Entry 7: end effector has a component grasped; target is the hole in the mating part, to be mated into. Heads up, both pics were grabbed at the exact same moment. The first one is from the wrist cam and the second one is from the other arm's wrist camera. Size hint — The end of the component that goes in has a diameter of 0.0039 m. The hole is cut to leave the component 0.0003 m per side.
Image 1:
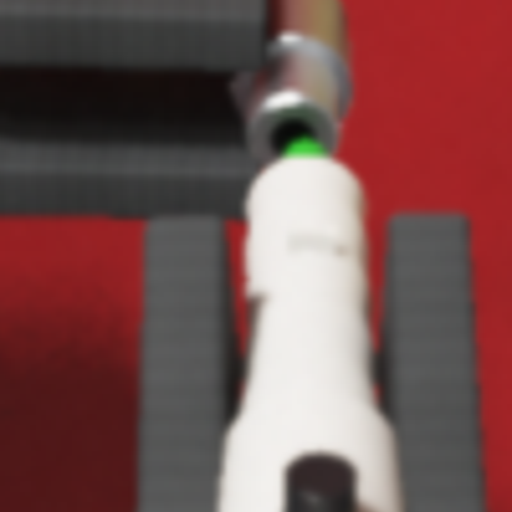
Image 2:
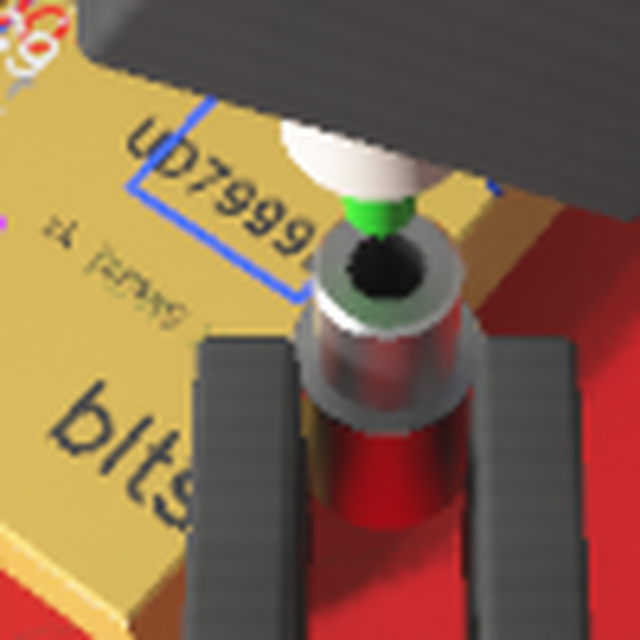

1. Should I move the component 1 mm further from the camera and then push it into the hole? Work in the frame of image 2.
No. That move goes the wrong way. Move the component 1 mm nearer to the camera. Then push it straight in.
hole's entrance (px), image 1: (293, 139)
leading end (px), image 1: (306, 160)
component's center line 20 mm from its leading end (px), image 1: (308, 281)
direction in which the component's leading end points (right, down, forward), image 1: [-0.02, -0.57, 0.82]
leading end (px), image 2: (380, 206)
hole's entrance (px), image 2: (387, 267)
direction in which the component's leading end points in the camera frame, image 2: [0.00, 0.40, 0.92]
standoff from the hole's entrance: 5 mm
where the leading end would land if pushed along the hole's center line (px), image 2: (380, 249)
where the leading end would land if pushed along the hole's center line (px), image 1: (306, 136)
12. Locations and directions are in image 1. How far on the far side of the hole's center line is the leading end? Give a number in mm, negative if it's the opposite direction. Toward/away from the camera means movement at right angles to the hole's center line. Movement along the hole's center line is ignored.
0
